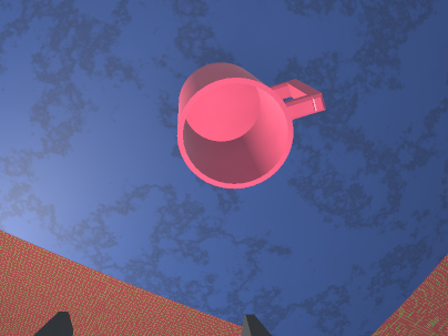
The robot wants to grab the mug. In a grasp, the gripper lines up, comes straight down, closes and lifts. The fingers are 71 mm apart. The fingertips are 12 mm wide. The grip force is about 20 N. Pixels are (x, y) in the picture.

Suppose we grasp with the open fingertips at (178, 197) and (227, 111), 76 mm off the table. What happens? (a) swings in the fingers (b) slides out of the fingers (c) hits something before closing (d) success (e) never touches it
d
